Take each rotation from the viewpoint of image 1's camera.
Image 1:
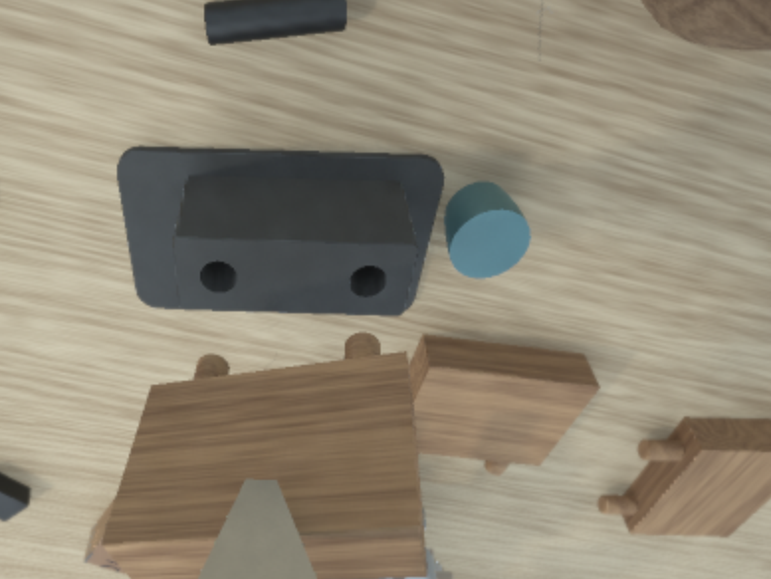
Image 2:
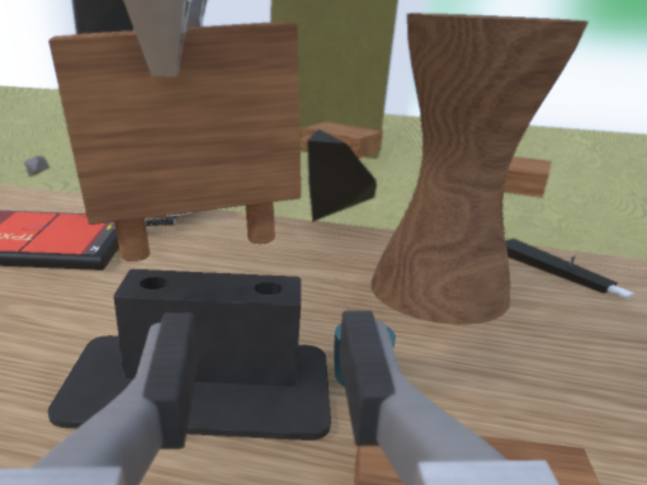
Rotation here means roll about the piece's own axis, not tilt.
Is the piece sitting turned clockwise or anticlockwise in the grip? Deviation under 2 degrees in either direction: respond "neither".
Anticlockwise
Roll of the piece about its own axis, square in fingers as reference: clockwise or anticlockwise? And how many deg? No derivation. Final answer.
Anticlockwise, 16.6 degrees
